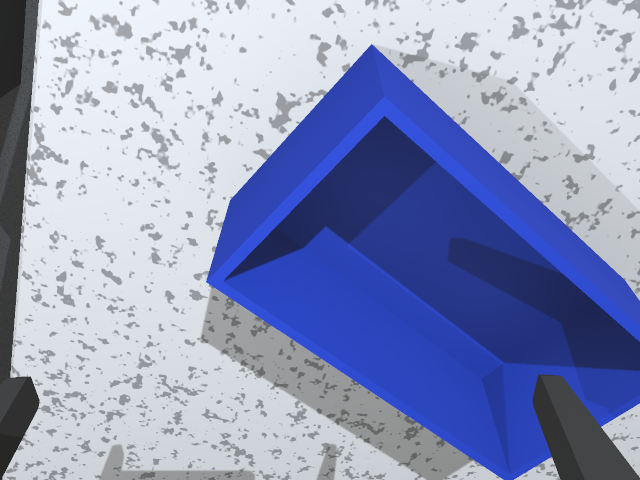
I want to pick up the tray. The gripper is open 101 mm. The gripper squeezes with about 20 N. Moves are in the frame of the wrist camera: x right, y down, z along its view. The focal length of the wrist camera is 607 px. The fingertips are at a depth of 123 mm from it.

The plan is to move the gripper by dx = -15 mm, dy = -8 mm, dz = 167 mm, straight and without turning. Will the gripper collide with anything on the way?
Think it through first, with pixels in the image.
Path of the gripper's tip: (283, 387) to (272, 285)
Height above the table: 134 mm to -12 mm
After 151 mm, a finger hits the tray at (385, 283).
Answer: Yes.
